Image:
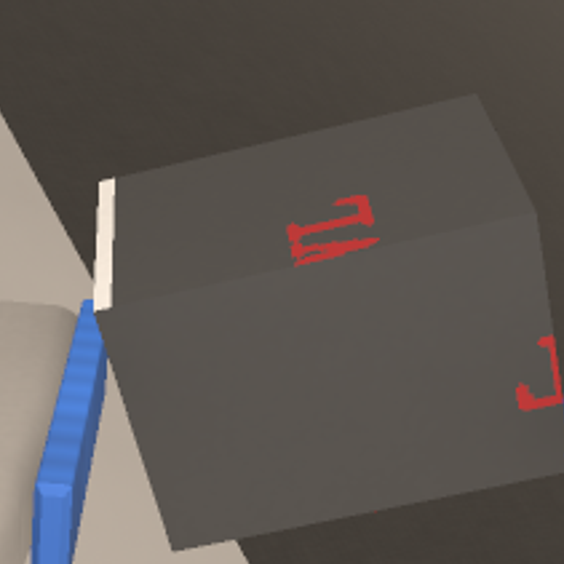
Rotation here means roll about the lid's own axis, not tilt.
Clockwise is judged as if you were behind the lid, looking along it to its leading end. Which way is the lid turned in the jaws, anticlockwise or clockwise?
Anticlockwise
